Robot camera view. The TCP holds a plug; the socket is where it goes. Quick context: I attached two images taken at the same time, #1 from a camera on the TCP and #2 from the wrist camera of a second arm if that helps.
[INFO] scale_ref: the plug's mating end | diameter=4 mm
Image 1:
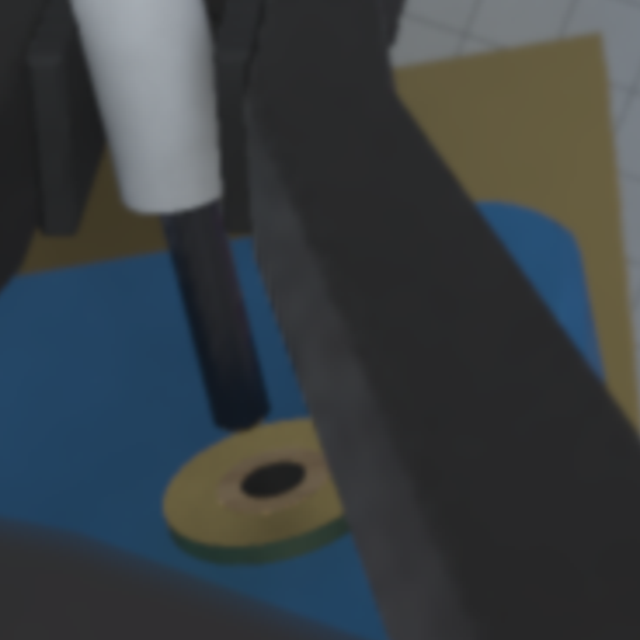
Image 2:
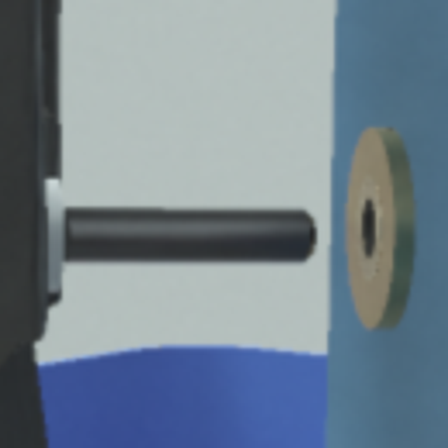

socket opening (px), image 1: [273, 480]
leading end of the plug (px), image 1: [243, 421]
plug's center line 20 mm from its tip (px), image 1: [176, 155]
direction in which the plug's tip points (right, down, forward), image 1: [0.18, 0.92, 0.35]
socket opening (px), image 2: [369, 228]
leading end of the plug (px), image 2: [312, 235]
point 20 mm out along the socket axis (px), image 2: [92, 227]
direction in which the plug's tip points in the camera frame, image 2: [0.91, 0.00, 0.41]
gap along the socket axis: 4.5 mm
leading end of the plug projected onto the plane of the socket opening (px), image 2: [372, 236]
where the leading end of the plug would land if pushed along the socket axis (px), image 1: [258, 478]
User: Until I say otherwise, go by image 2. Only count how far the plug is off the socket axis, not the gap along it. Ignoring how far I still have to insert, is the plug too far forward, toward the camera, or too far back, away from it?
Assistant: It's too far forward.
